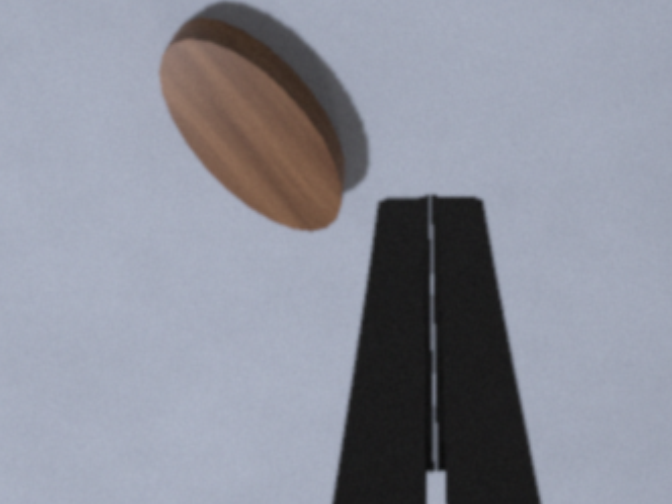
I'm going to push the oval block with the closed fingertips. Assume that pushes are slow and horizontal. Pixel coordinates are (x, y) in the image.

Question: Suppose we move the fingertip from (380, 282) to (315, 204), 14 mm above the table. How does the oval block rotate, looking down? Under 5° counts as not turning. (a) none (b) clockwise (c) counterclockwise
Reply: a
